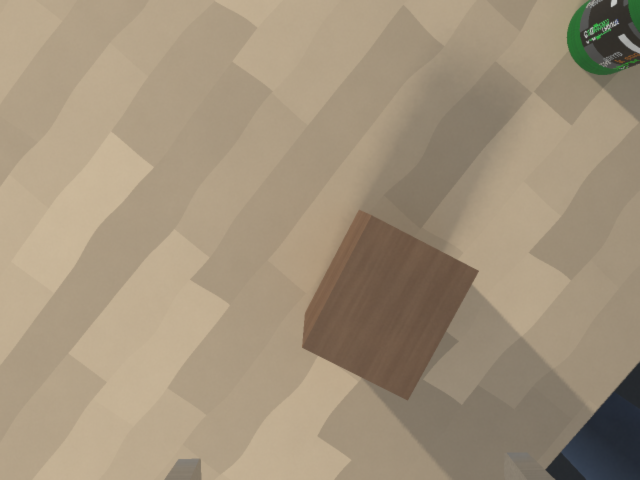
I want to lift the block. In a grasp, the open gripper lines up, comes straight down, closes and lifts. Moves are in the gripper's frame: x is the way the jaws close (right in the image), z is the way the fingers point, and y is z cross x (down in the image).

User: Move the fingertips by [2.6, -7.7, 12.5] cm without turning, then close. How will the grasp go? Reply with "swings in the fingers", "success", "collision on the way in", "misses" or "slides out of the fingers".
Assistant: misses
